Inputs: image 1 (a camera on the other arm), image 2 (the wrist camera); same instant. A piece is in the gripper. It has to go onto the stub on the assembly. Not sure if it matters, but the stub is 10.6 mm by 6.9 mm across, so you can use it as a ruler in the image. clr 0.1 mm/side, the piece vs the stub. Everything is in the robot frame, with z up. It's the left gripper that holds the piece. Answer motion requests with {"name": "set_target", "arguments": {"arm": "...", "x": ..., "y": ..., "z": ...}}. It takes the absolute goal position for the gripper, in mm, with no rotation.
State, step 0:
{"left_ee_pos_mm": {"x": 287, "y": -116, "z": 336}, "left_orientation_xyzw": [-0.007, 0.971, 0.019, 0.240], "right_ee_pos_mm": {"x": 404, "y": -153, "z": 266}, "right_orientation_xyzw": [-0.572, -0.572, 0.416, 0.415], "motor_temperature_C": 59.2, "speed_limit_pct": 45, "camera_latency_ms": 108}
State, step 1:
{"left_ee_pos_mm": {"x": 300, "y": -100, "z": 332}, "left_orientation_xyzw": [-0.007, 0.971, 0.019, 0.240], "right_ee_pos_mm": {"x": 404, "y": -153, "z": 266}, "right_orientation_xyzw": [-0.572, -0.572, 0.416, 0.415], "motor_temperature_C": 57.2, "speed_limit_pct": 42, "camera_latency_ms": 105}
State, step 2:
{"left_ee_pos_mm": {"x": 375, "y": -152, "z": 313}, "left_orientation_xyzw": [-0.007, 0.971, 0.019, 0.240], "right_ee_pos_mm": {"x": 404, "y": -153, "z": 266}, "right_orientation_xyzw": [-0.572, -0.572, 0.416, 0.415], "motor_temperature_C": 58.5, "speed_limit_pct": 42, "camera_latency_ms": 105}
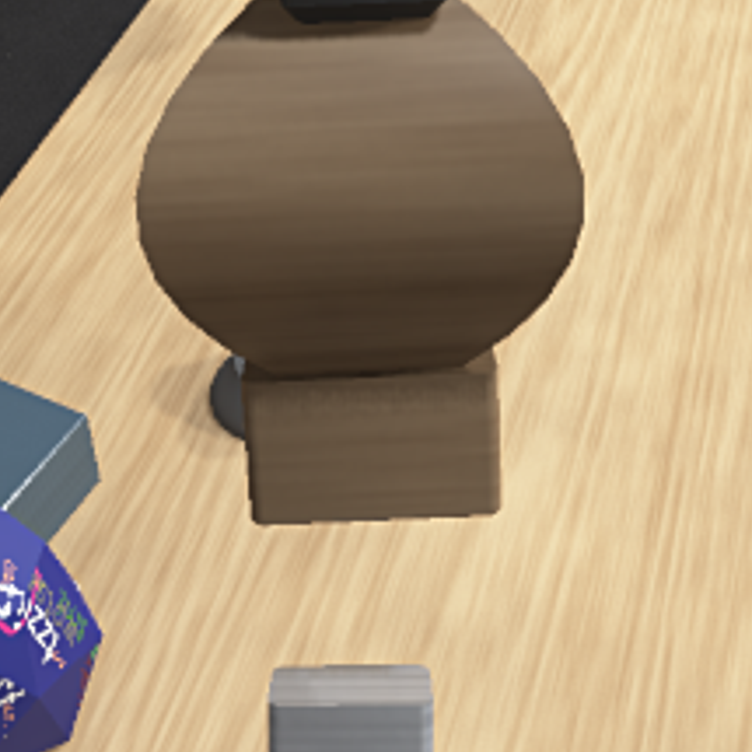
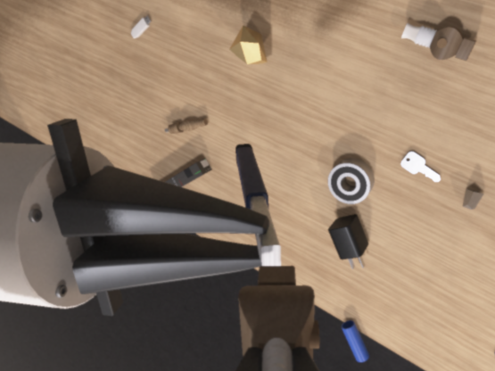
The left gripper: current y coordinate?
-152
